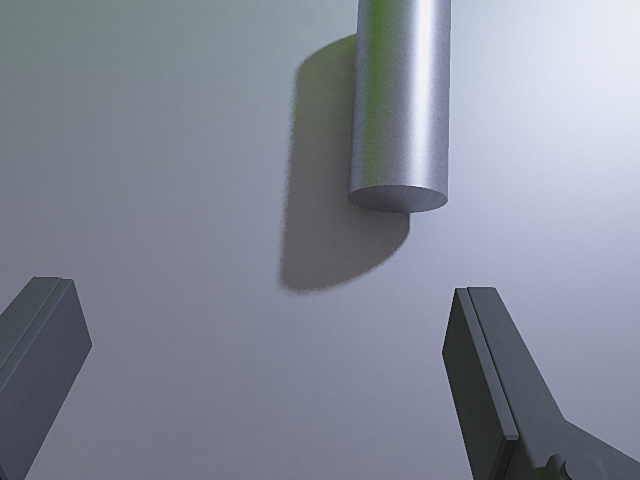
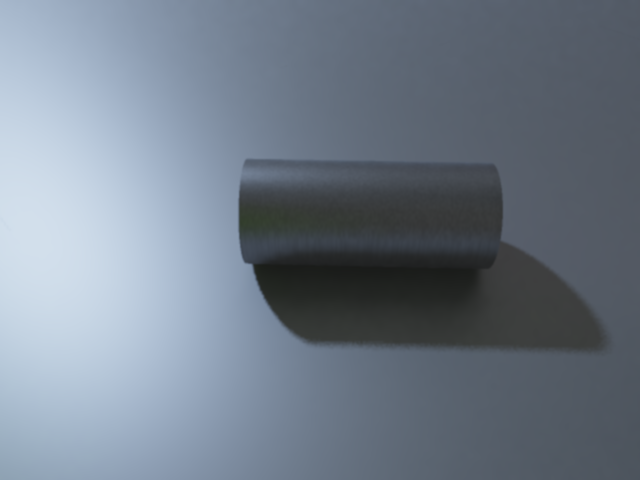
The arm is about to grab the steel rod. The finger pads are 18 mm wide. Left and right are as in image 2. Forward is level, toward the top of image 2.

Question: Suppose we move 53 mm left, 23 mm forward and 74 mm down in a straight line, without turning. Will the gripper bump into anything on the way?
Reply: No
